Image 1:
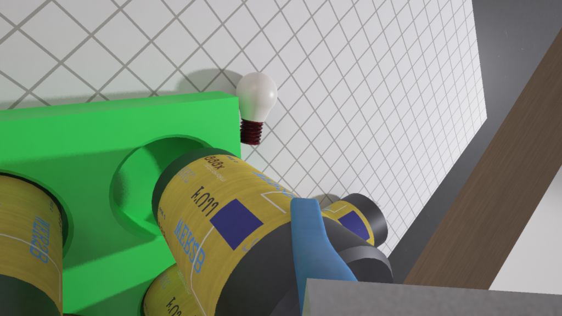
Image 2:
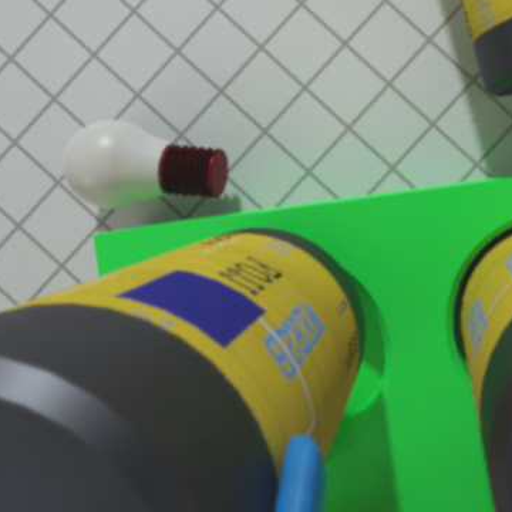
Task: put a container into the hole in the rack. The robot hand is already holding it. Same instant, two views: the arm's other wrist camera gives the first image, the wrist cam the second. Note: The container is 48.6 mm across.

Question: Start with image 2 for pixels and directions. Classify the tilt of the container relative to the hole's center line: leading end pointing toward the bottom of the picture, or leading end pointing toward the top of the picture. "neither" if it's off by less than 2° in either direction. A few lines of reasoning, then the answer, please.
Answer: Leading end at [263, 330]
50 mm back along its center line: [164, 425]
If it were straight, that would be at [169, 419]
The difference has a component of 5.8 px toward the bottom of the picture
At about 6.64 px/mm, that's 5.8 / 6.64 = 0.9 mm
Its back end leans asin(0.9 / 50) = 1° that way, so its leading end points toward the top of the picture
Answer: neither
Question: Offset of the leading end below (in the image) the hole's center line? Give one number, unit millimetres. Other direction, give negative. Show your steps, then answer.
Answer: Leading end at [263, 330], hole at [279, 360]
Gap along the axis ≈ 11.5 mm
Pushed straight in, it lands at [275, 317]
Its miss has a component of 42.3 px toward the top of the picture
Scale that way ≈ 3.96 px/mm
Offset = 42.3 / 3.96 = 10.7 mm
Answer: -10.7
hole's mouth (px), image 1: [174, 189]
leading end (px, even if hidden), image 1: [203, 194]
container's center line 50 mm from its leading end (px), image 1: [253, 248]
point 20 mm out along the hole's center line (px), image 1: [187, 207]
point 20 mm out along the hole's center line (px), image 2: [256, 389]
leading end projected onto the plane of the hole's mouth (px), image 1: [195, 185]
